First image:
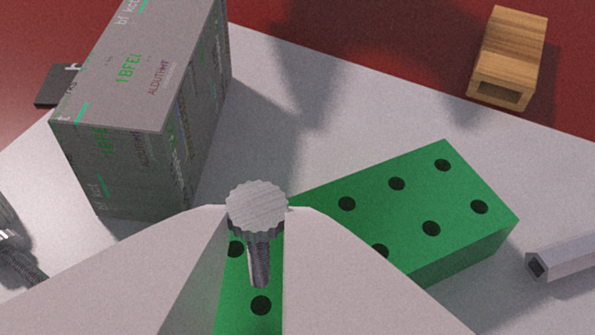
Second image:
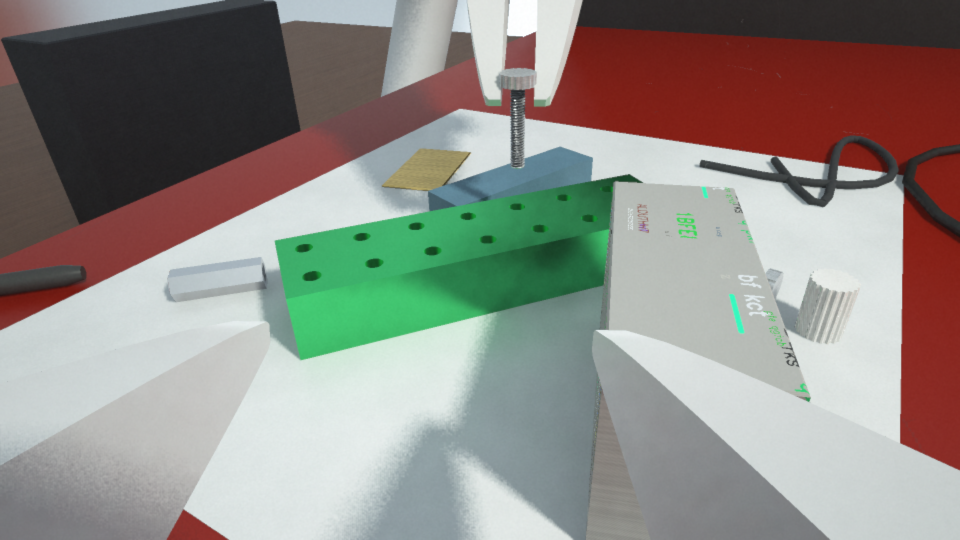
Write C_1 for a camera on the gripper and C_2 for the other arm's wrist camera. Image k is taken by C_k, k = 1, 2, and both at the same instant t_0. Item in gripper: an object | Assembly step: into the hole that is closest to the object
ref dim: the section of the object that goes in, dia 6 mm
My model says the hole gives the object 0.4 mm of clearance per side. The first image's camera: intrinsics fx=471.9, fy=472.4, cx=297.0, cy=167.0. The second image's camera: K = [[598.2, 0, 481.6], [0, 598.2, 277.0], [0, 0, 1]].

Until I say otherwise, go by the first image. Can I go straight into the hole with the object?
Yes. It's lined up and straight, so slide it straight in.
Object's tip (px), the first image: (259, 279)
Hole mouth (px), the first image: (260, 305)
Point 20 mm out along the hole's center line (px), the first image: (259, 276)
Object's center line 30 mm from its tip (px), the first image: (257, 222)
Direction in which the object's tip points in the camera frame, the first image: [-0.04, 0.63, 0.77]
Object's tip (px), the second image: (517, 166)
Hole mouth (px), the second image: (517, 206)
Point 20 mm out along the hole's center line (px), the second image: (517, 162)
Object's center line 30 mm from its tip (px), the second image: (517, 92)
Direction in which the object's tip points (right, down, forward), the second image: [0.03, 0.85, 0.53]
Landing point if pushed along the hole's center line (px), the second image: (517, 206)
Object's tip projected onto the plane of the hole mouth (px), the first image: (260, 305)
